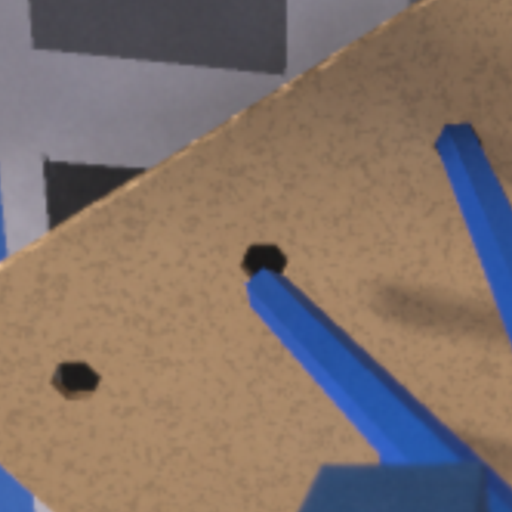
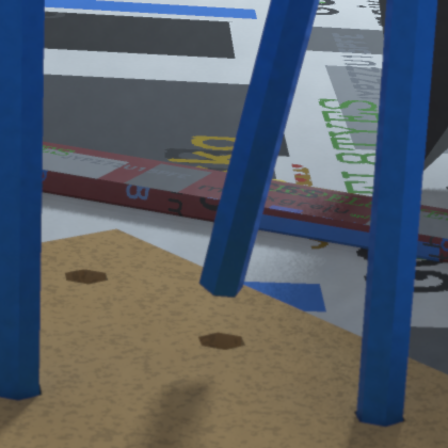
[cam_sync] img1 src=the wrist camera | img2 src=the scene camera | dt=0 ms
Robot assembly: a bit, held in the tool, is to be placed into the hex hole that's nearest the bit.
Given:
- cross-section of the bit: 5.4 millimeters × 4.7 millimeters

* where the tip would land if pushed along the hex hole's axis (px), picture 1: (268, 268)
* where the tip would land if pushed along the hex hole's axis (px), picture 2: (217, 342)
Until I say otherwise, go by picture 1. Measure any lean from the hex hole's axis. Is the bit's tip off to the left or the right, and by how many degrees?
The left, 13°
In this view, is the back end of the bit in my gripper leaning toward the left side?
No
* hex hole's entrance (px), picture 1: (265, 264)
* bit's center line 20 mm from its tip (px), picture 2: (258, 141)
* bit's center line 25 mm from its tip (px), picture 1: (324, 349)
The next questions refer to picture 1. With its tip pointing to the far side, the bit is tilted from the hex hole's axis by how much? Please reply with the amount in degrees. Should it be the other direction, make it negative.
10
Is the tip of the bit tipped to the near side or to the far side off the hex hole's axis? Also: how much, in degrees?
10 degrees to the far side
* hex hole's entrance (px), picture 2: (221, 341)
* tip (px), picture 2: (220, 287)
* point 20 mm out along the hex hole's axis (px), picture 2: (229, 180)
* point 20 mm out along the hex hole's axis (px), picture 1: (260, 333)
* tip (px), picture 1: (267, 290)
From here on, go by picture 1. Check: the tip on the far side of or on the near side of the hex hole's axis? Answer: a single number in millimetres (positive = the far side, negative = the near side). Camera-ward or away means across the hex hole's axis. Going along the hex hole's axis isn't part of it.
0.5
